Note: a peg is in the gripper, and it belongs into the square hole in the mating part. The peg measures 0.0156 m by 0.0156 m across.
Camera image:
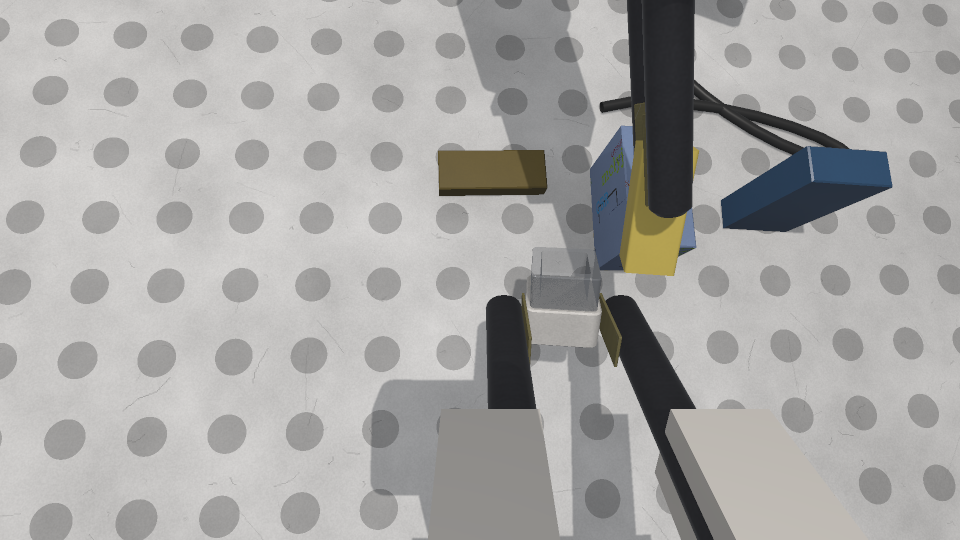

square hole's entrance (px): [565, 261]
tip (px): [645, 264]
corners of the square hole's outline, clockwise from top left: [541, 250], [586, 252], [591, 274], [541, 271]
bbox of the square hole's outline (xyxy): [541, 250, 591, 274]
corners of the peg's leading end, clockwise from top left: [619, 254], [665, 257], [674, 276], [624, 272]
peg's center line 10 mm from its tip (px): [650, 236]
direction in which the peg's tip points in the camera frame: [-0.01, 0.91, 0.42]
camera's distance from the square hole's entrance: 16.3 cm
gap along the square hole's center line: 1 mm
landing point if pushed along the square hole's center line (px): [645, 266]
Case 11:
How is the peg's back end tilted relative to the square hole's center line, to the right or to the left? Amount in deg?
left, 1°
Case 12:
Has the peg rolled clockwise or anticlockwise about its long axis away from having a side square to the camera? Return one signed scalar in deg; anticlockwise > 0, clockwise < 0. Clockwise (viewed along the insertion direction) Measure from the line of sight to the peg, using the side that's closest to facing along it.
12
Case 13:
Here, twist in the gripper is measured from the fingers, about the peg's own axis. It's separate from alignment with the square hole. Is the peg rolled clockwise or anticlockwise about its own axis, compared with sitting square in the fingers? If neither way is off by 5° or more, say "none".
none
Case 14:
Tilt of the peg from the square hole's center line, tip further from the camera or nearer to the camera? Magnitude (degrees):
nearer, 4°
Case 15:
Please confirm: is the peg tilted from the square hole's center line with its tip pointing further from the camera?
no
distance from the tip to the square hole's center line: 27 mm
